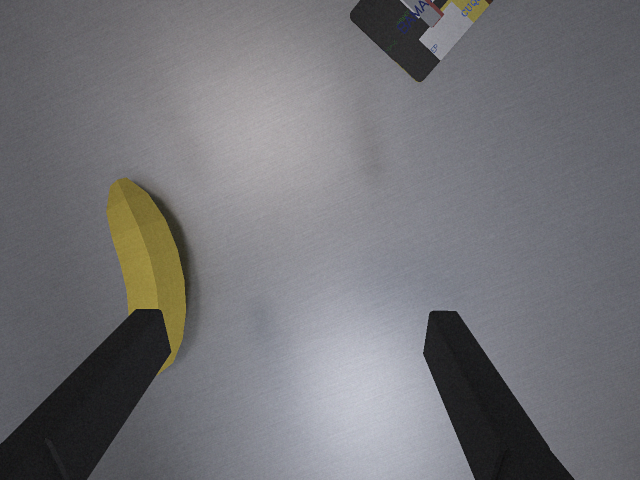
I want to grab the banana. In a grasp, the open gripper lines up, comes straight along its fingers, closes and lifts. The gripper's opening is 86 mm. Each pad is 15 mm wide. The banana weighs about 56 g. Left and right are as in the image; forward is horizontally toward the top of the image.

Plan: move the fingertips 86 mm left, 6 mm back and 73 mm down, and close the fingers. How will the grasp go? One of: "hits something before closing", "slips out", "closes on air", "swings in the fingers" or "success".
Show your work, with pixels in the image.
Open fingertips: (86, 288) and (233, 288)
Their height above the table: 9 mm
Way in: clear.
The fingers overlap it by 21 mm from their tips.
Width at the pads: 31 mm
Once gripped, the pads press on it about 5° from head-on.
Weight: about 56 g
Center of mass: (150, 282)
The pads can hold that.
Answer: success

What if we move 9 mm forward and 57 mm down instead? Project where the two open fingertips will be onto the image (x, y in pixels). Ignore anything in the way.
(223, 269) and (390, 269)

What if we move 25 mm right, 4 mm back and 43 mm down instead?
(267, 302) and (449, 303)
